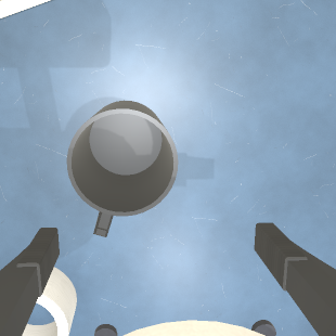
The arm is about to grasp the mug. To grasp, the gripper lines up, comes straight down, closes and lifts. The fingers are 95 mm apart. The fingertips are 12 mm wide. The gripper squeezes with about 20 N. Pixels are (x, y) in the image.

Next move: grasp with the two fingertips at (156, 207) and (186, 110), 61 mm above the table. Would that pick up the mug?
No.
